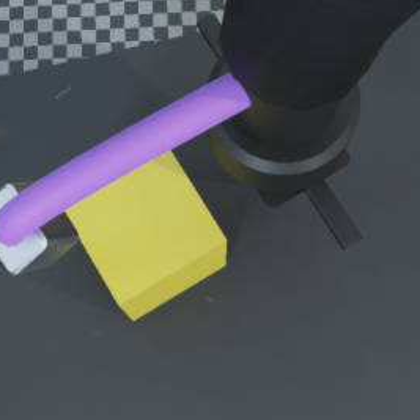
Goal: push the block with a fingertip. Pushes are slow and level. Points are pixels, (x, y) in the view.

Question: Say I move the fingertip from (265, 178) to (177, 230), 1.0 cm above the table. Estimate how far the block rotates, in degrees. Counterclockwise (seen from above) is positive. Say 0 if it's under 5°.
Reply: 0

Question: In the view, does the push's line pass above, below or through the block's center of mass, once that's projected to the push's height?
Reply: Through it

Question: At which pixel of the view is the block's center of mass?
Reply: (147, 235)

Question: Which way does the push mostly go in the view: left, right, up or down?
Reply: left
